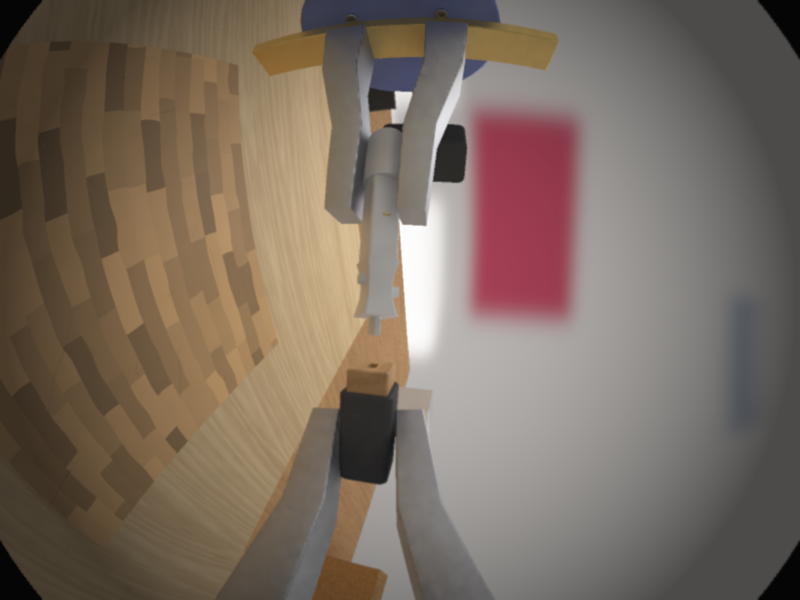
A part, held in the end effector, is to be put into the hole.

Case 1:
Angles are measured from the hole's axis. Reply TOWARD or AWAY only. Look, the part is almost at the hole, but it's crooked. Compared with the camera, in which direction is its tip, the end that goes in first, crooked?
TOWARD
